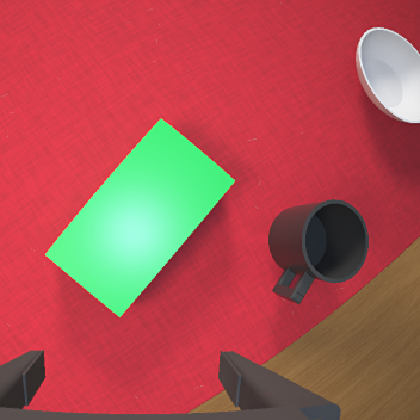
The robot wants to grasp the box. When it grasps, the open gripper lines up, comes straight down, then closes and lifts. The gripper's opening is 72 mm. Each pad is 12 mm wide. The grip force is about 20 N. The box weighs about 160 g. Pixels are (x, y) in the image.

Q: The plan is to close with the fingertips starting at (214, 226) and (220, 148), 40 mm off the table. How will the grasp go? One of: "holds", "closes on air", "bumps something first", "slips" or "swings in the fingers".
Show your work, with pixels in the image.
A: Way in: clear.
The fingers overlap it by 8 mm from their tips.
They meet a corner or a slope.
That's too steep for friction to hold.
Answer: slips
